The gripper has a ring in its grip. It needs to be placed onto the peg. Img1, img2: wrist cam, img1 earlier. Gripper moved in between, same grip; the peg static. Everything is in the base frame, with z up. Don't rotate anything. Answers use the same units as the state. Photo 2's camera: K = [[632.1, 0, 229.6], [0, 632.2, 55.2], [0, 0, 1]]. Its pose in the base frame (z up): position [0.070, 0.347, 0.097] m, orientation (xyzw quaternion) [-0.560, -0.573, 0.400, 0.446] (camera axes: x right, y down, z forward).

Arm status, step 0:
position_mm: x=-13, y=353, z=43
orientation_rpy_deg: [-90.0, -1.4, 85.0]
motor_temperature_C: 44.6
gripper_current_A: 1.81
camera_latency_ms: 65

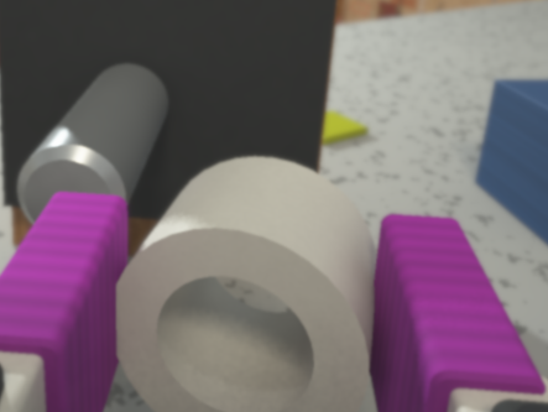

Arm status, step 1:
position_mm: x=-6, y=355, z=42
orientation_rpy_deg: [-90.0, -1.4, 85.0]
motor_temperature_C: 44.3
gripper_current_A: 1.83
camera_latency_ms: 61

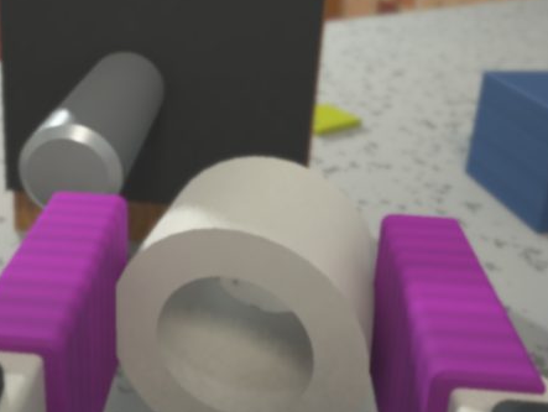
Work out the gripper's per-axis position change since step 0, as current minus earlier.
x=7, y=2, z=-1
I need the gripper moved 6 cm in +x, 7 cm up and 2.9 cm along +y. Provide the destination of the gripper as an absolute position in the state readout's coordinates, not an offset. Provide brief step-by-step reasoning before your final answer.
Now at x=-6, y=355, z=42
Move by x=60, y=29, z=70
x: -6 + 60 = 54
y: 355 + 29 = 384
z: 42 + 70 = 112
=> x=54, y=384, z=112
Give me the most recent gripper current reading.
1.83 A
